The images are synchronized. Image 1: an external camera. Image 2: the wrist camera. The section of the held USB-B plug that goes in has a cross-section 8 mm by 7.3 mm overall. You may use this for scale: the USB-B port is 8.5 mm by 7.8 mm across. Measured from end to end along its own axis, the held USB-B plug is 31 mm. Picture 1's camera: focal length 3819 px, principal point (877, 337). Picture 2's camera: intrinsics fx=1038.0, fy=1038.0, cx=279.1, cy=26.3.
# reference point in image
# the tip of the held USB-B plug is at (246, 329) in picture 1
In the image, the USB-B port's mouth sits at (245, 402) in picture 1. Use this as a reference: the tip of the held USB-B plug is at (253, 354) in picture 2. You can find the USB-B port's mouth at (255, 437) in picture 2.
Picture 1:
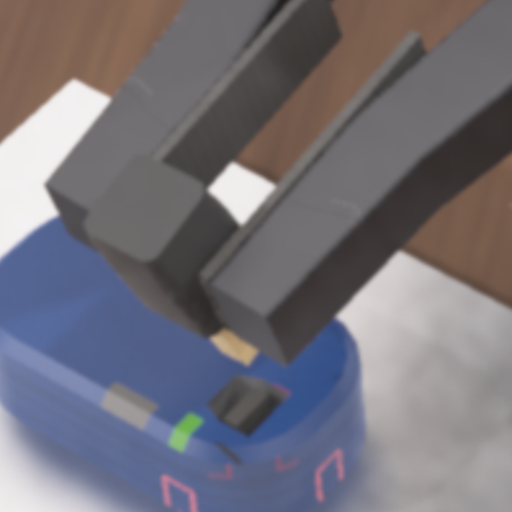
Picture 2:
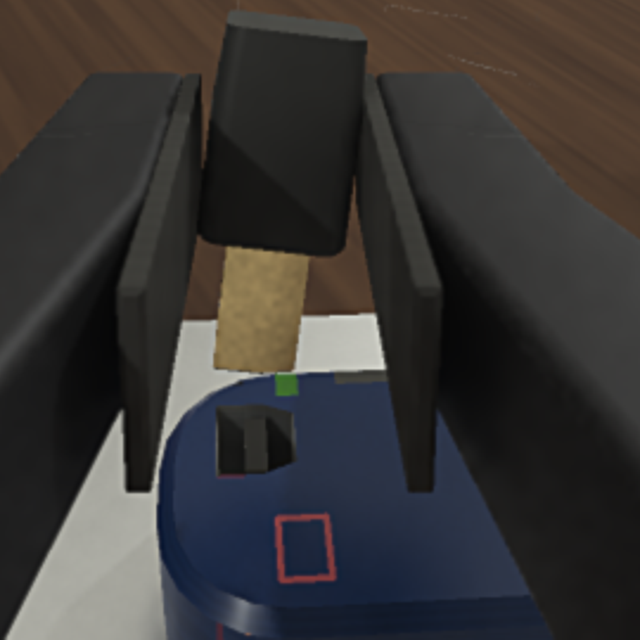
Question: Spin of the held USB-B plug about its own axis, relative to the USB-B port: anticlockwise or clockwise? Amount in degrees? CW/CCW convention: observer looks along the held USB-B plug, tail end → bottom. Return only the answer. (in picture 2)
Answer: Clockwise, 3.0 degrees

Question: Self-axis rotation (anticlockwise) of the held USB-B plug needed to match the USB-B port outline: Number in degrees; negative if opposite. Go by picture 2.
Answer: 3.0

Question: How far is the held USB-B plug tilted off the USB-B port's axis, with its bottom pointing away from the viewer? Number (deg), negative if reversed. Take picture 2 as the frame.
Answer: -19.7

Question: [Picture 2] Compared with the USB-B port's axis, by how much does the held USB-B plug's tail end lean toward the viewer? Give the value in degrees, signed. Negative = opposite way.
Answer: -19.7
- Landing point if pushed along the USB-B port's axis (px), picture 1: (253, 394)

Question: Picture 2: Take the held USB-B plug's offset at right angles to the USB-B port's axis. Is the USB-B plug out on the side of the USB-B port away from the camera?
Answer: No

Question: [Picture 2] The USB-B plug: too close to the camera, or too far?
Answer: Too close
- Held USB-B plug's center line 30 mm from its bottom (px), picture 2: (294, 33)
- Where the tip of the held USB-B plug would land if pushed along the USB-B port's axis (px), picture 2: (255, 451)

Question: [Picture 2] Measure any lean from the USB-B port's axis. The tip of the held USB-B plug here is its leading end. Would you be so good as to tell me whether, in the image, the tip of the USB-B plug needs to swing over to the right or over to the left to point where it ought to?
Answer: It needs to swing 8.0° over to the right.

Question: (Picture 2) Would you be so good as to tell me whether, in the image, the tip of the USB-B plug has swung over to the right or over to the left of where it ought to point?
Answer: It has swung 8.0° over to the left.
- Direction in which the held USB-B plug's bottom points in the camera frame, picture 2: [-0.12, 0.98, 0.12]
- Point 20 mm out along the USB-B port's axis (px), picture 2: (252, 280)
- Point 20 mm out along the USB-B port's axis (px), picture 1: (232, 298)
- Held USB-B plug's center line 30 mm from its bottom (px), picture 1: (146, 210)
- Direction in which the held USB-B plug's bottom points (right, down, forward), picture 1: [0.25, 0.47, 0.85]

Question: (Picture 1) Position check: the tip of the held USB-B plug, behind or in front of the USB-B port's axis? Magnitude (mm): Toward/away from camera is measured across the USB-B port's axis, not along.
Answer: Behind, 1.2 mm
